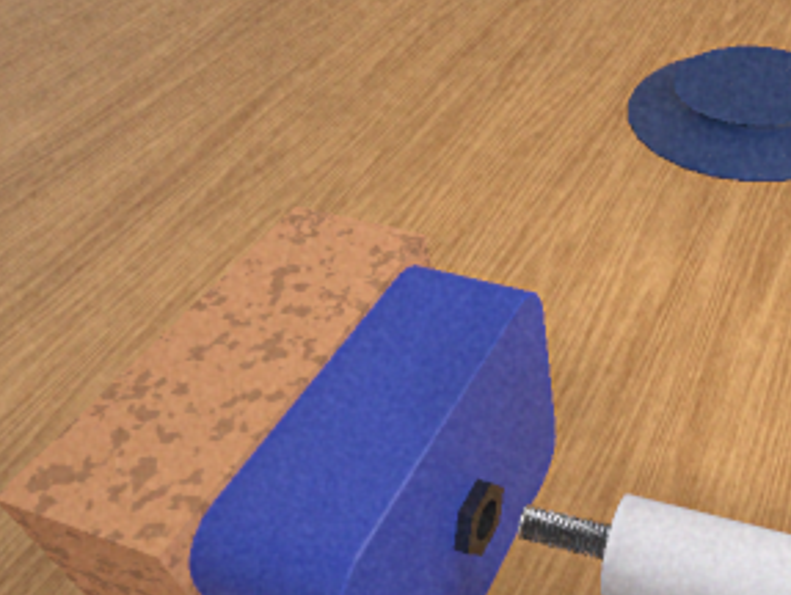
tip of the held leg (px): [523, 521]
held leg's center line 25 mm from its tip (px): [637, 550]
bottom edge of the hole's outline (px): [479, 541]
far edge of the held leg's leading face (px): [528, 523]
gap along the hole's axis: 10.1 mm
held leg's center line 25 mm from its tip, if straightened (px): [635, 556]
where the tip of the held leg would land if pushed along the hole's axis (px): [480, 508]

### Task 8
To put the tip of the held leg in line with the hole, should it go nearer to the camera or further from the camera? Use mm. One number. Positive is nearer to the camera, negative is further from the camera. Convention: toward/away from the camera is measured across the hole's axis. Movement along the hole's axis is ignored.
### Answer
-5.9
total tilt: 3°
